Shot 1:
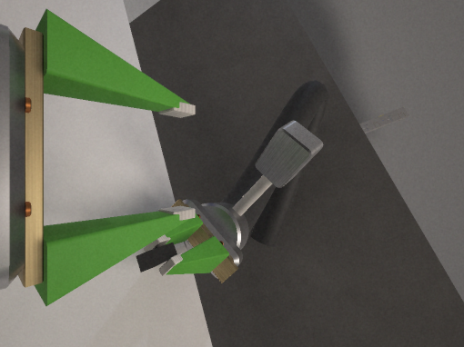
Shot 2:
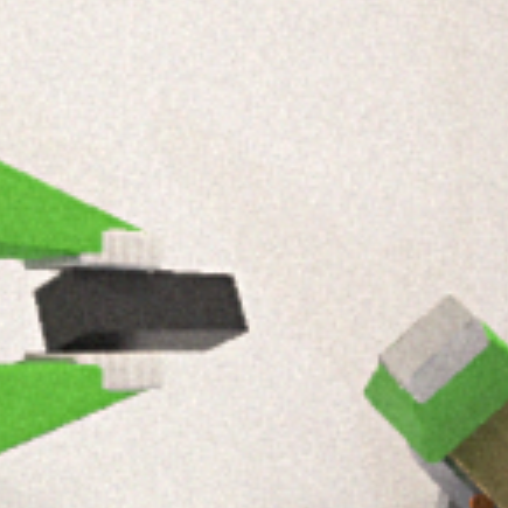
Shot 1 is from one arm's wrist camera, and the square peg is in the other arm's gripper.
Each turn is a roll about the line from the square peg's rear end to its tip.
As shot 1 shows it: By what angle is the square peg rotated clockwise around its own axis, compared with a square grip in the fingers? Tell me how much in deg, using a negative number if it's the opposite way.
20

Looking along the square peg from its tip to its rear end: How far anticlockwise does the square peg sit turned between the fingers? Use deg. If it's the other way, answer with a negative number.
-20

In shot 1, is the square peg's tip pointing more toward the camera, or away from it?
Toward

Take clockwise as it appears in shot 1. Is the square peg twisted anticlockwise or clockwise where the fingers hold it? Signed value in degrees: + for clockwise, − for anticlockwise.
20

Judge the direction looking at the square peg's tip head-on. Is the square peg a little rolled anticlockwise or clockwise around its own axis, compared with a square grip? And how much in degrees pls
20° clockwise
